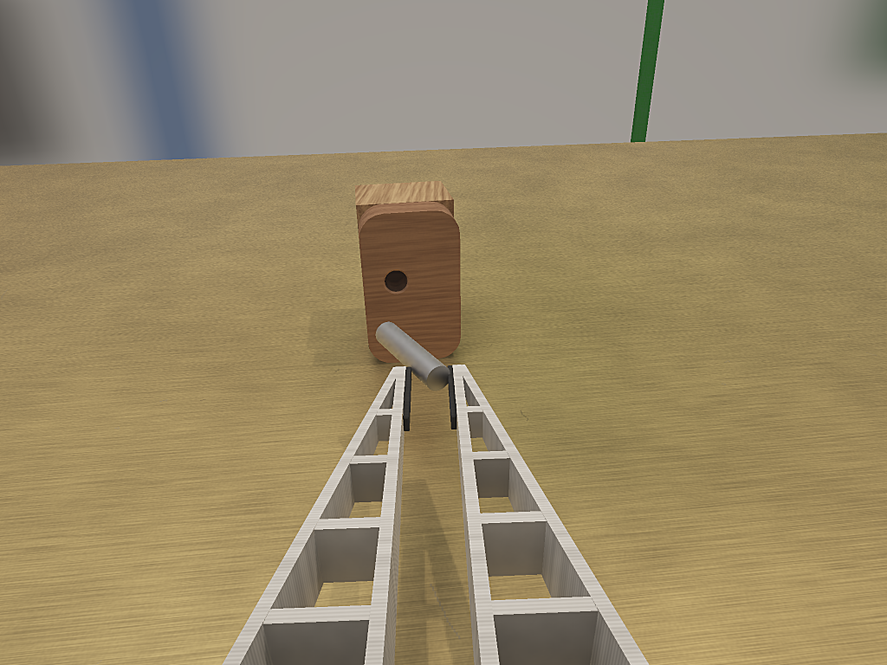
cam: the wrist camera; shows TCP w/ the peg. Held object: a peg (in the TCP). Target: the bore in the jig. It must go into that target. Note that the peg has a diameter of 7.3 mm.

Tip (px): [386, 332]
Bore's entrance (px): [396, 281]
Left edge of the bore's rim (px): [385, 283]
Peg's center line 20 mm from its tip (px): [416, 359]
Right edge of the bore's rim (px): [407, 279]
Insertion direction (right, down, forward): [-0.15, -0.44, 0.88]
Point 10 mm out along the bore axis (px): [398, 291]
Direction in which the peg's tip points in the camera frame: [-0.50, -0.37, 0.78]
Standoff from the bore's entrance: 45.2 mm
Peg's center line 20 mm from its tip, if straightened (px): [390, 365]
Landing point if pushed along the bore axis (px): [379, 279]

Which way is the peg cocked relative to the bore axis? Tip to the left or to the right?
Left

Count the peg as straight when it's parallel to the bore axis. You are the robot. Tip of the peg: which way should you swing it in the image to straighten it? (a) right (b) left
a

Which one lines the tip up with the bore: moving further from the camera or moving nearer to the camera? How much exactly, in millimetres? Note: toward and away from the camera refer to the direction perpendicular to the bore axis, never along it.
1.8 mm further
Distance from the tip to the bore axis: 6.4 mm
